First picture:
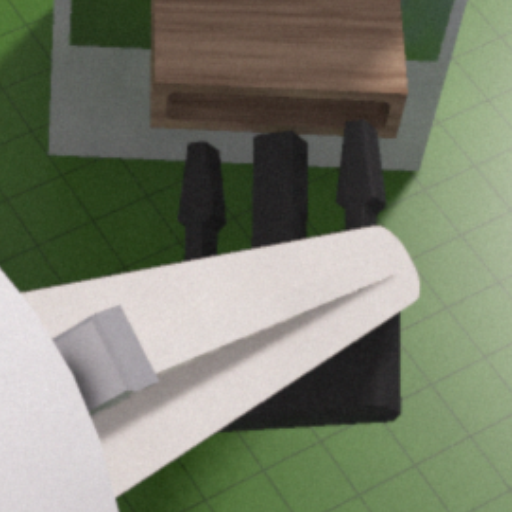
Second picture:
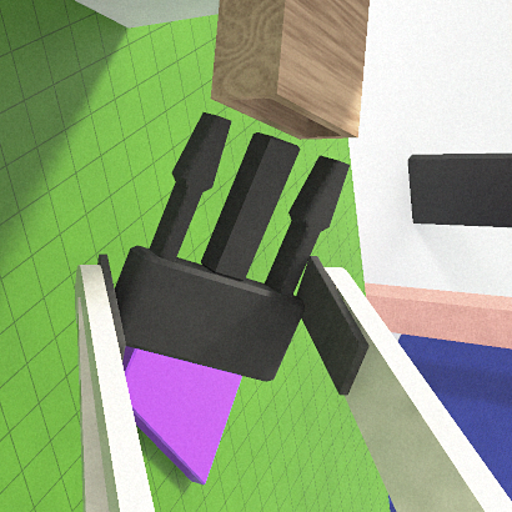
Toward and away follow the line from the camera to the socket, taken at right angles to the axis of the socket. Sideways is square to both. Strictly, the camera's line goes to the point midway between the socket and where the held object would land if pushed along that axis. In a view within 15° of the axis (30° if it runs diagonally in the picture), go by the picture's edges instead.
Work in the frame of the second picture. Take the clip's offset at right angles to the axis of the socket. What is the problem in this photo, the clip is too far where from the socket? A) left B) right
A
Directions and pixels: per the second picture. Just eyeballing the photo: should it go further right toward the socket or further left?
It should go further right.
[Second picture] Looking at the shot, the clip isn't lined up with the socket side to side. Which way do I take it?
Right
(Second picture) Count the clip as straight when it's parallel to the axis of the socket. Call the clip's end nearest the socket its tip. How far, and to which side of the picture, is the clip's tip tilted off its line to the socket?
17° to the right
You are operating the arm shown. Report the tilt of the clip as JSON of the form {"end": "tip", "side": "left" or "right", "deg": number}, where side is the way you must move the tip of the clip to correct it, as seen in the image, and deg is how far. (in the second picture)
{"end": "tip", "side": "left", "deg": 17}
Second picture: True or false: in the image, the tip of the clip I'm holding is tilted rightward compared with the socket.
True
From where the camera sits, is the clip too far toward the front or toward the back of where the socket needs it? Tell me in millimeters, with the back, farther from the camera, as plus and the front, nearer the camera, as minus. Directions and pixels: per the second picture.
+1.7 mm
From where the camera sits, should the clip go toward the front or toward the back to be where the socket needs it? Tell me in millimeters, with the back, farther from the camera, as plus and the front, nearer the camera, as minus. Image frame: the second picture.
-1.7 mm
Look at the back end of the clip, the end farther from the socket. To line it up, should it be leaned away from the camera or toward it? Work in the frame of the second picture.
Toward it
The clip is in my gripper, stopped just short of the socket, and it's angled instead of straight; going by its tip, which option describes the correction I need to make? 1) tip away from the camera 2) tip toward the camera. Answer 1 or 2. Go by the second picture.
1
